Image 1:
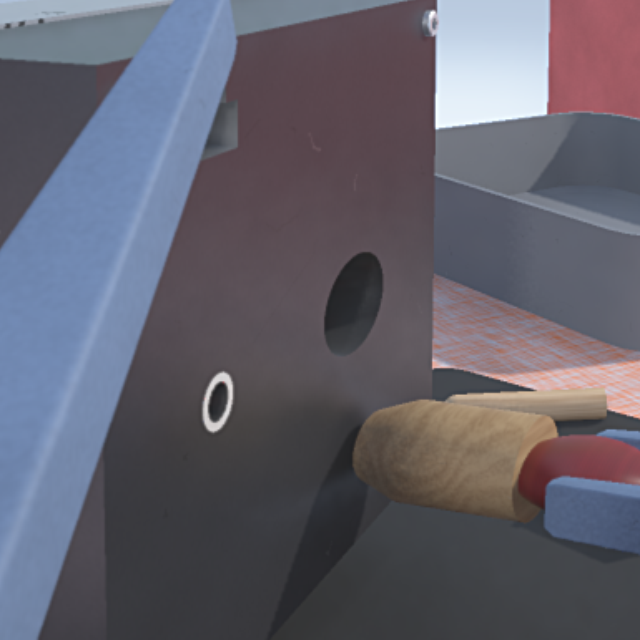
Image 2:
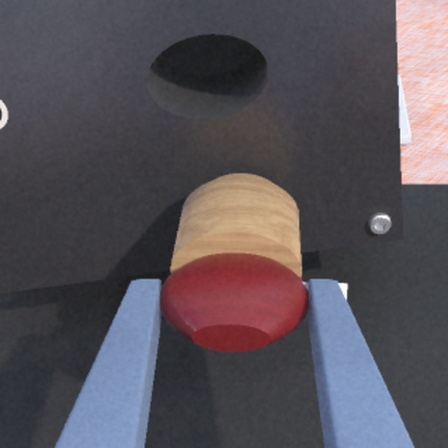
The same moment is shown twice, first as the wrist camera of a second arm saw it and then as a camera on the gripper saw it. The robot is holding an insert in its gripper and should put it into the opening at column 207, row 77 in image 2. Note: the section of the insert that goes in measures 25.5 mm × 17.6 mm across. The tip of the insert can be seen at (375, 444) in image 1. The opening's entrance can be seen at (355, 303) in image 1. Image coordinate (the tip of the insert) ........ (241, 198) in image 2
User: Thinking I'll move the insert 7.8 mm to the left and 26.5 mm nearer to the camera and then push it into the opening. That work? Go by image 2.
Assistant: Not yet. Tilt the insert's back end 2.5 degrees to the right, pivoting on its tip. Roll it 8.9 degrees anticlockwise, as seen from its back end. Then make that move, and push it straight in.
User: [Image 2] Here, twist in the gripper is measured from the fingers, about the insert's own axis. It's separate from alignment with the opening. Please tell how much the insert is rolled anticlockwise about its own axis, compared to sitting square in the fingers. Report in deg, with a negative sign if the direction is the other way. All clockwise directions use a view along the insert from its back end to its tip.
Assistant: 0.0
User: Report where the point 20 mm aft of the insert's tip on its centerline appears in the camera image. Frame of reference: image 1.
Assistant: (476, 459)
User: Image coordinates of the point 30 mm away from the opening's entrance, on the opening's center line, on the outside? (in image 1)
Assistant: (514, 322)
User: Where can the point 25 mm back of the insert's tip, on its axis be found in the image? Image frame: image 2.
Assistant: (237, 255)
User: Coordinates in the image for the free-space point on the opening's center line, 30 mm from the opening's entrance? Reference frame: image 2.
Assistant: (203, 135)
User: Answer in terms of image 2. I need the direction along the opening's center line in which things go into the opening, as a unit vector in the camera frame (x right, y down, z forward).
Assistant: [0.00, -0.59, 0.81]
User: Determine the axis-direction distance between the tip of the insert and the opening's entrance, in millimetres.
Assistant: 2.8
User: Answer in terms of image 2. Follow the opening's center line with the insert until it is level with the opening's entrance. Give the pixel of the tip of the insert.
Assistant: (241, 192)
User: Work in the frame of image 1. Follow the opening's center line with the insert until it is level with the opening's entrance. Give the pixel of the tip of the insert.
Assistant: (361, 442)
